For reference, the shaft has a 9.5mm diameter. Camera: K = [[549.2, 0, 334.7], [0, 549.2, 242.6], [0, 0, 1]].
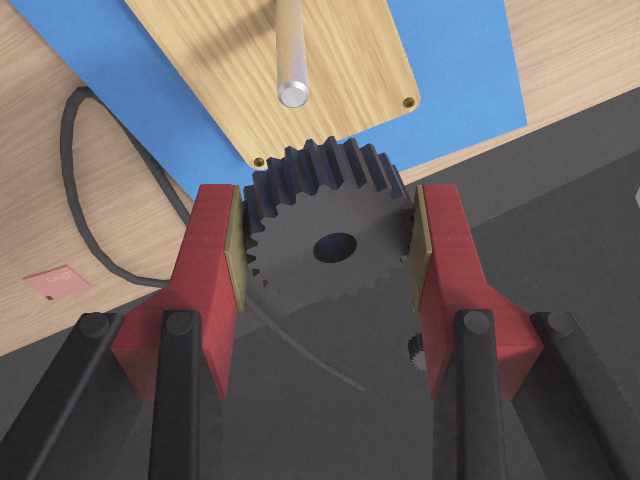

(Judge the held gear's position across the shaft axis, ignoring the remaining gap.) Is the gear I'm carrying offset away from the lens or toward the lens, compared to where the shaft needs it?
It's offset away from the lens.

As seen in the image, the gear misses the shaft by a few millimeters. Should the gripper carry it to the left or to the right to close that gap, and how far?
To the left, 6 mm

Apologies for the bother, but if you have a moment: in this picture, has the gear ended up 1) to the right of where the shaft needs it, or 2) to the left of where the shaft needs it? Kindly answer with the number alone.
1

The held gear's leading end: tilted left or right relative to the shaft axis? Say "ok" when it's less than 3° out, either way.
left

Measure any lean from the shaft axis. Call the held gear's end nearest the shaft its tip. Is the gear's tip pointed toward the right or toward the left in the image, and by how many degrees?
Toward the left, 7.7°

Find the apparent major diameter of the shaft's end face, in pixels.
24

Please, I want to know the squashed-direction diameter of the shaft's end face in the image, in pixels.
20

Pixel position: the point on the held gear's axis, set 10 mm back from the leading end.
(330, 231)

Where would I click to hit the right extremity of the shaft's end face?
(305, 96)

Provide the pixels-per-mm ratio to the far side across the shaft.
2.9

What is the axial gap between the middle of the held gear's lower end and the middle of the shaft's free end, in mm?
42

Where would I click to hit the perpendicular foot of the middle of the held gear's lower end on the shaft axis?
(299, 198)

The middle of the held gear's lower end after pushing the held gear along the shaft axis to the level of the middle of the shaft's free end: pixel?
(312, 102)

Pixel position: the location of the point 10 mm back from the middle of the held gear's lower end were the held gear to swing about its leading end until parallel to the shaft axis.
(324, 233)

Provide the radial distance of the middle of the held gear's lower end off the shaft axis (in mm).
6

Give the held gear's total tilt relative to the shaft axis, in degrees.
7.8
